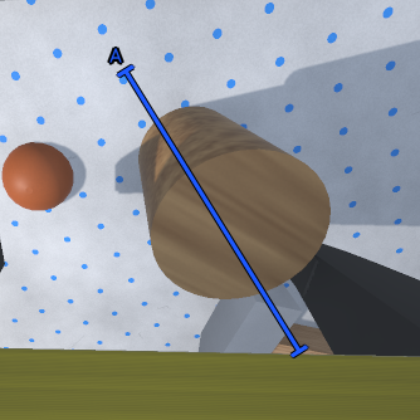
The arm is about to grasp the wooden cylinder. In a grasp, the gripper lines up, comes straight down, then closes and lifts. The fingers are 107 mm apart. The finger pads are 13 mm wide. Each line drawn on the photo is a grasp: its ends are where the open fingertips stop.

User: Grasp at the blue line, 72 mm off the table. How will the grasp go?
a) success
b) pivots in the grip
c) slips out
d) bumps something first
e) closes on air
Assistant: e
